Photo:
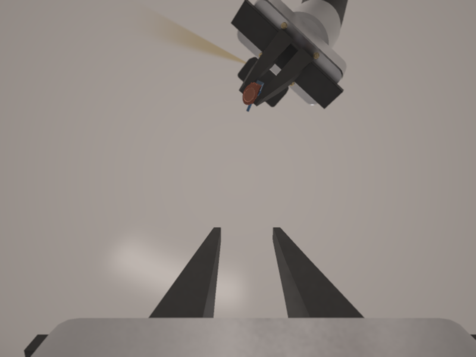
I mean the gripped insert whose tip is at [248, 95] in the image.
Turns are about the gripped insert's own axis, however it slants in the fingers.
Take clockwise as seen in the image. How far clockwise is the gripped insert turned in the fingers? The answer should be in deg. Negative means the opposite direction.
-18
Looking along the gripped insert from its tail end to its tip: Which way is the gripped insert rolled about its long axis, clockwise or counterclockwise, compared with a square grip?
Clockwise
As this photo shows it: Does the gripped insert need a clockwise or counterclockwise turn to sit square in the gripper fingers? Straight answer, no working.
Clockwise
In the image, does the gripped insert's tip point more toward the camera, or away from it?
Toward
